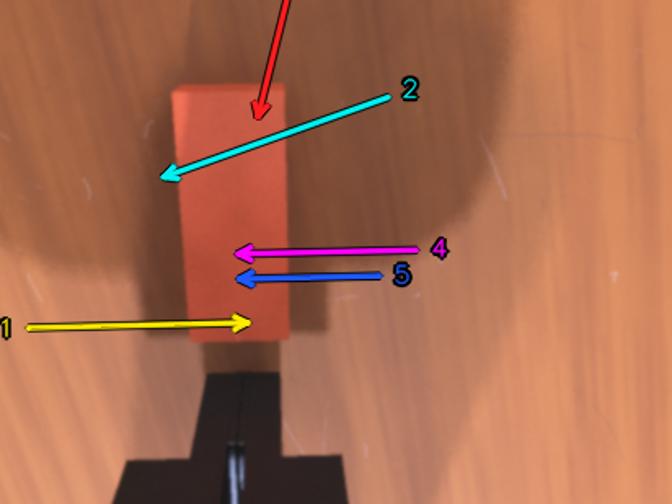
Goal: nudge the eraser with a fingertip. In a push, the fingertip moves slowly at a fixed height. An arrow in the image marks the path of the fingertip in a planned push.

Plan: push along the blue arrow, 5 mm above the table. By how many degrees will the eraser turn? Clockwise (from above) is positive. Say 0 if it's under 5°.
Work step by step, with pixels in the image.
The push goes from (379, 275) to (239, 279).
In the image, it goes mostly left.
The center of mass is at (236, 214).
The push's line passes below the center of mass.
Pushing left, below the center of mass, turns it clockwise.
Answer: 31
